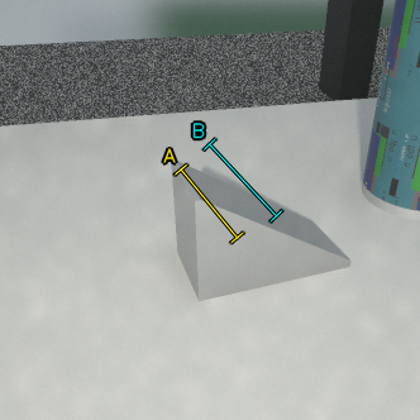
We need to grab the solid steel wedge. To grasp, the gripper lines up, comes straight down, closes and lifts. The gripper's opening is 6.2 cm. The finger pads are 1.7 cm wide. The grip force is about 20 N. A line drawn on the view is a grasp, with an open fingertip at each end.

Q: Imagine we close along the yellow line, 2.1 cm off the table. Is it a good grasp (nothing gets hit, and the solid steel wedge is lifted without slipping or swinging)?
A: No
